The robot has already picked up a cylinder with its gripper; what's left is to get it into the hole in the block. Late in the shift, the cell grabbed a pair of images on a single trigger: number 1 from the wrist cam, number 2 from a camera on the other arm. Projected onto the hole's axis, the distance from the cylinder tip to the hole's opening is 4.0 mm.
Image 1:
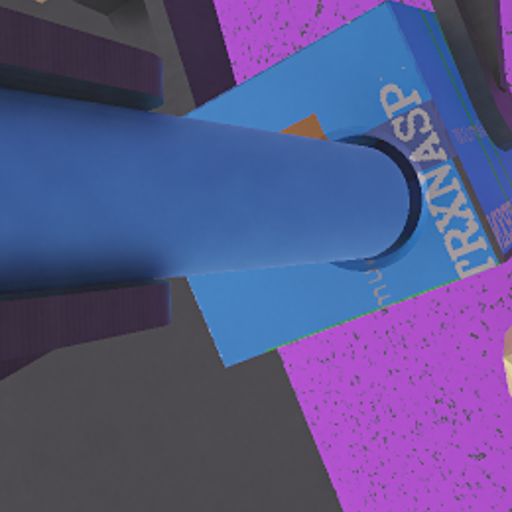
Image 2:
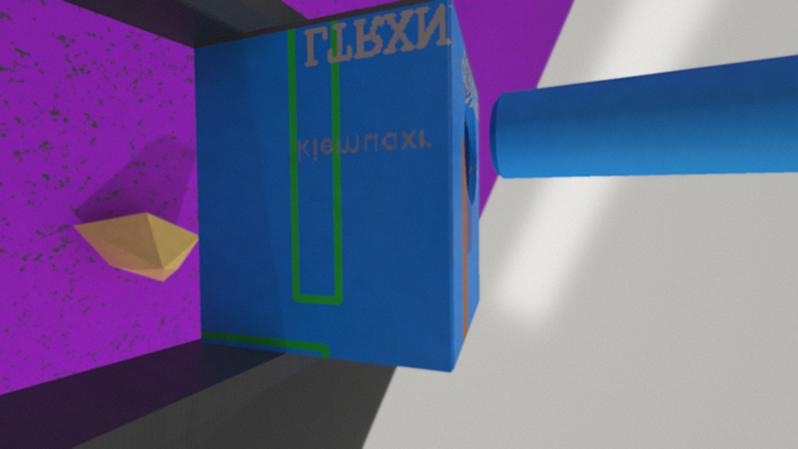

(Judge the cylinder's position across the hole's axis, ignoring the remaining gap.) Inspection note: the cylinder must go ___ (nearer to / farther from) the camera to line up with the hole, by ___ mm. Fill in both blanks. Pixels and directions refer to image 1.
Farther from, 1.9 mm

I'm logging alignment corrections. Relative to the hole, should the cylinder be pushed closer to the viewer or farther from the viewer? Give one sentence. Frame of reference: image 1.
It should be pushed farther from the viewer.

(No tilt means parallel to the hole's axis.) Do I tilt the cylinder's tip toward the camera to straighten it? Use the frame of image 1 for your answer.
No.

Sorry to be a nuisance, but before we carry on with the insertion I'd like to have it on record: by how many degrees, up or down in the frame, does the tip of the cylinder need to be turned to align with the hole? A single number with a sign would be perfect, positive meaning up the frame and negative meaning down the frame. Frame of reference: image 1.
+9°

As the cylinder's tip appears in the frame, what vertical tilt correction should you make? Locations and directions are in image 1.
Tip tilted up

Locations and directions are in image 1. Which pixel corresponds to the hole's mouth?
(357, 199)

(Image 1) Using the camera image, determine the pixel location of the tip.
(360, 202)

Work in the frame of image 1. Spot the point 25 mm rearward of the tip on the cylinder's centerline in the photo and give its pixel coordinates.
(244, 199)

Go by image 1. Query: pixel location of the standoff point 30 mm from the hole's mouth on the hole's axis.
(245, 239)

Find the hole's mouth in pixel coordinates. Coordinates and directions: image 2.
(471, 149)

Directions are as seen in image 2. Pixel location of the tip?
(497, 137)

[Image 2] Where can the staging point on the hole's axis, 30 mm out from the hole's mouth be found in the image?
(693, 134)

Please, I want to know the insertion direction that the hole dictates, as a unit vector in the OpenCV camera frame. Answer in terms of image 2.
[-0.95, 0.01, 0.30]

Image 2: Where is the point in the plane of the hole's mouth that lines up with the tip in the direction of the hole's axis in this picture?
(471, 139)

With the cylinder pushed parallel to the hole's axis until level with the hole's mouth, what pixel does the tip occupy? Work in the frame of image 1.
(371, 198)

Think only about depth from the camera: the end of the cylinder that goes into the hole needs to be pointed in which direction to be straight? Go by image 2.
Toward the camera
